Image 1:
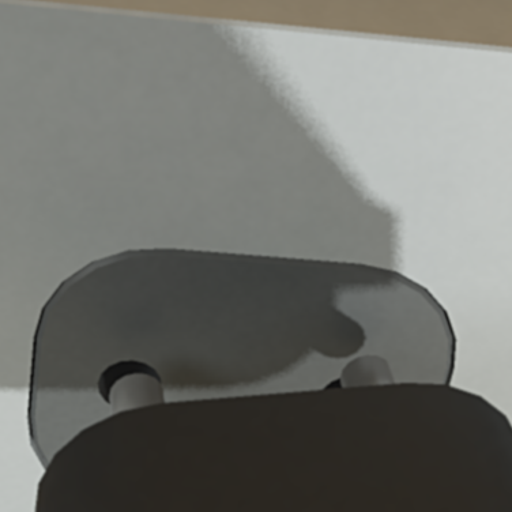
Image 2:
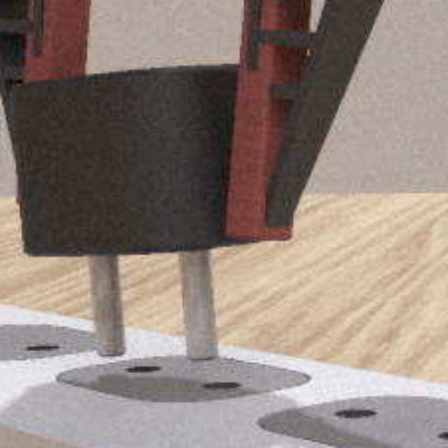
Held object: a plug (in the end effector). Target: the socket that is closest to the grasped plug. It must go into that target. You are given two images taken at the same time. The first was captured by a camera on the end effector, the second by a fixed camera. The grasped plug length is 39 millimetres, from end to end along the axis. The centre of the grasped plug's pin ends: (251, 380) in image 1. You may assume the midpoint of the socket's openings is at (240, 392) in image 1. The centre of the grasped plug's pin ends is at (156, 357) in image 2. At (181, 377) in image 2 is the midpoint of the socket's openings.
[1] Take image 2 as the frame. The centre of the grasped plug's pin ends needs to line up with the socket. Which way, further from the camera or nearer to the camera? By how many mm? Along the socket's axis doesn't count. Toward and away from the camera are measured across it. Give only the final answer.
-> Further, 2 mm
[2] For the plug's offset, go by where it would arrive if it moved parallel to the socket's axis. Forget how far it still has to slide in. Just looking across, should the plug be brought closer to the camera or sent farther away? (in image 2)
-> farther away
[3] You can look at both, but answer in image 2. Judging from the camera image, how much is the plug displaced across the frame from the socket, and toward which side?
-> 3 mm toward the left
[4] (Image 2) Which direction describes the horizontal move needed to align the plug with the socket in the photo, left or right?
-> Right
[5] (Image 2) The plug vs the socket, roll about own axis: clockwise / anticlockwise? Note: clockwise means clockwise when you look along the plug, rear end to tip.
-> Anticlockwise
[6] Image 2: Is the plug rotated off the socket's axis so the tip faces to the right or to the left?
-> Right
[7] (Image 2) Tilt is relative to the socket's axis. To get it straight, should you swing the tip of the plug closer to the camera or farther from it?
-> farther
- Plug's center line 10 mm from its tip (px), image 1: (269, 466)
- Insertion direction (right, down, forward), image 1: [-0.05, -0.51, 0.86]
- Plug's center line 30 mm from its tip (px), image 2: (138, 141)
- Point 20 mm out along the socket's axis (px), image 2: (176, 235)
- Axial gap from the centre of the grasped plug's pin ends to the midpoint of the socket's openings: 3 mm
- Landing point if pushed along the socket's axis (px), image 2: (157, 380)
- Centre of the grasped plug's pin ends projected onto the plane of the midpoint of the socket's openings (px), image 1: (248, 355)
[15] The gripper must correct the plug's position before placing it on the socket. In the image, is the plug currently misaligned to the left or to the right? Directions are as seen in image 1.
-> To the right
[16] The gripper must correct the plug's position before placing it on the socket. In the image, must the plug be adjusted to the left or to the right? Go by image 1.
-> To the left
